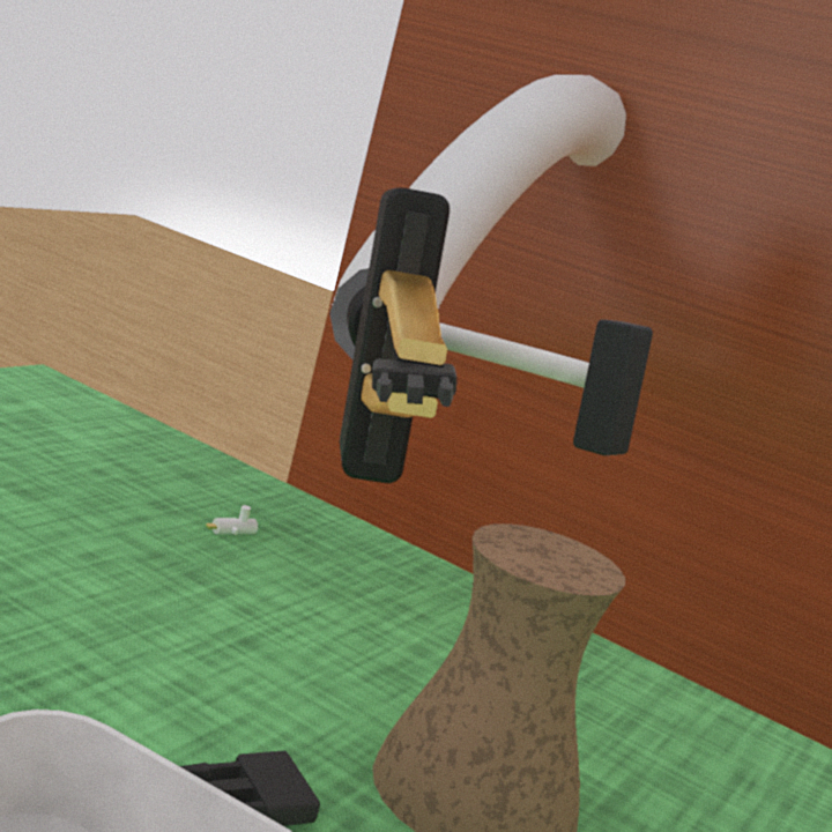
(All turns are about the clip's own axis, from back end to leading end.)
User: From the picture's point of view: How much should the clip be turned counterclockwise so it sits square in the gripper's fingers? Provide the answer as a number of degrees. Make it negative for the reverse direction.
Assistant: -6

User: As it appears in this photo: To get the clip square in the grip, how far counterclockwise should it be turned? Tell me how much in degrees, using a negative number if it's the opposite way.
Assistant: -6
